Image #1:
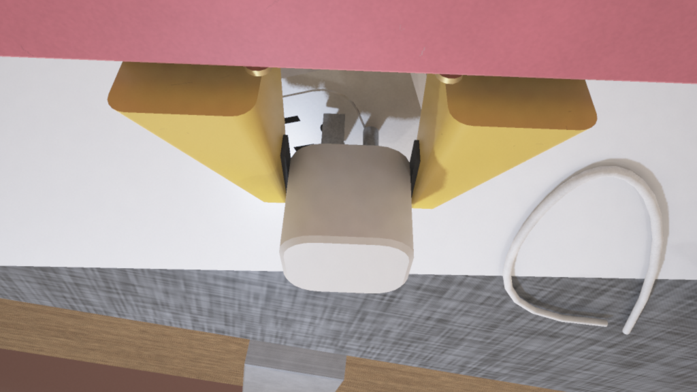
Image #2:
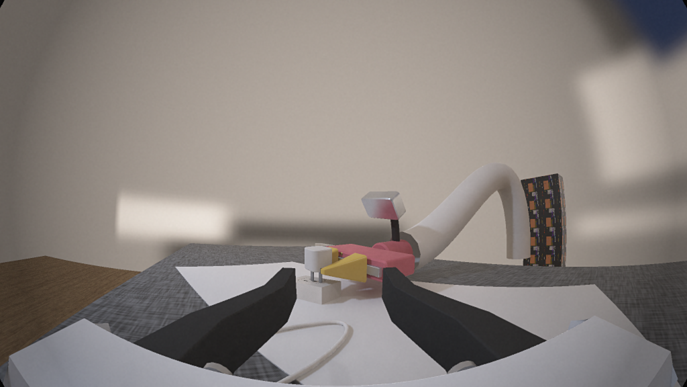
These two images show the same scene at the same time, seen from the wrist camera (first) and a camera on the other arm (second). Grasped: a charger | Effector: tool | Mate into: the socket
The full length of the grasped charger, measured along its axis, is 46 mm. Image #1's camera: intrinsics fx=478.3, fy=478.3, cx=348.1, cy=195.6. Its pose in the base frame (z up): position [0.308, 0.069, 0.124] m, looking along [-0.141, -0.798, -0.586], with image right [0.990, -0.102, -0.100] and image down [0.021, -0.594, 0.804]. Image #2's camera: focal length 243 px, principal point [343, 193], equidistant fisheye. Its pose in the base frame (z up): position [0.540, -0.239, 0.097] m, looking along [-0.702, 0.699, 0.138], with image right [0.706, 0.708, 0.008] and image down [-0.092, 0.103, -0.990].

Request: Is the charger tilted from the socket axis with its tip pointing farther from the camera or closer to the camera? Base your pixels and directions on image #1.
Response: Closer

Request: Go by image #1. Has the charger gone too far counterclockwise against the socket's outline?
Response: No

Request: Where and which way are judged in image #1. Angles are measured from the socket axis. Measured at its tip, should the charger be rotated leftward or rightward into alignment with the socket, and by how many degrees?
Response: Rightward, 4°

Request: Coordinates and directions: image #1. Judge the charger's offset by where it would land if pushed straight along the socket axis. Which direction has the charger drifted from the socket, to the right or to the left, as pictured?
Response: It has drifted to the right.

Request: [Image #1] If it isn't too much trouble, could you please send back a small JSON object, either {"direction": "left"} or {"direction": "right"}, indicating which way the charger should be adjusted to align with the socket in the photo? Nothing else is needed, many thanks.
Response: {"direction": "left"}

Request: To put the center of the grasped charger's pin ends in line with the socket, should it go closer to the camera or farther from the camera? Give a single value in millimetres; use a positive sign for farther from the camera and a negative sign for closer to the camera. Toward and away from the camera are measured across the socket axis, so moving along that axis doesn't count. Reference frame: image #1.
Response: 4.8

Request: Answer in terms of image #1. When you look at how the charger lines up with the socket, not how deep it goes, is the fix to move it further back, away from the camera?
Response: Yes
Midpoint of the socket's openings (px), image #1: [311, 131]
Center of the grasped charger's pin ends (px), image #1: [351, 129]
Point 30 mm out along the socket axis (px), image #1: [295, 211]
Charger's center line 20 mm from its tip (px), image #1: [349, 183]
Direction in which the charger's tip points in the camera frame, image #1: [0.03, -0.83, 0.55]
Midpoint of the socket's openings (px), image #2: [311, 280]
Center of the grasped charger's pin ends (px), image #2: [318, 281]
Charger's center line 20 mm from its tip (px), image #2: [318, 267]
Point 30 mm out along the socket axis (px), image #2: [311, 259]
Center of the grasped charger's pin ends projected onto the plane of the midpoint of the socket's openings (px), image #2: [318, 281]
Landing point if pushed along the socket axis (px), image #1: [351, 127]
